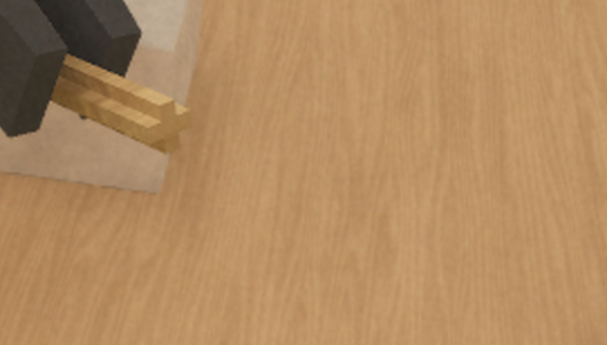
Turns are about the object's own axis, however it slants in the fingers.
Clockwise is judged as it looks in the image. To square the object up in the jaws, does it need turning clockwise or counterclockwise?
Clockwise
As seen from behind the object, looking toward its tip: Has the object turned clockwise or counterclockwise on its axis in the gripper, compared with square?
Clockwise
